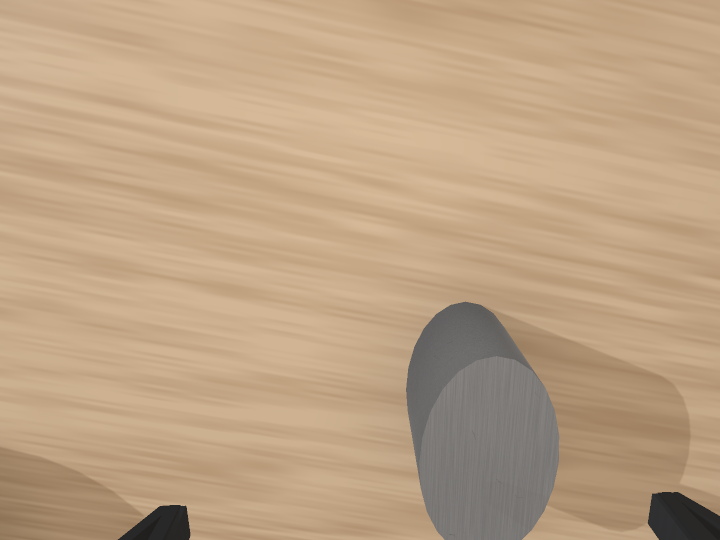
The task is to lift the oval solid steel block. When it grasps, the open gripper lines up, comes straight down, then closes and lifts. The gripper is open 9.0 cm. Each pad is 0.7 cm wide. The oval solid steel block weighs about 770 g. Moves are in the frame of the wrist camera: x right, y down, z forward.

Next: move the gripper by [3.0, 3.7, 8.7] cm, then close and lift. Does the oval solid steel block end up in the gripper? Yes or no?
No

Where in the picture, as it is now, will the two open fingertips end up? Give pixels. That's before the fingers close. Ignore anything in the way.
[349, 510] and [602, 504]

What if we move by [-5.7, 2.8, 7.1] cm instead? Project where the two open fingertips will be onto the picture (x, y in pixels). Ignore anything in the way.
[83, 504] and [358, 497]

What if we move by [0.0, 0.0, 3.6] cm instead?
[232, 456] and [574, 446]
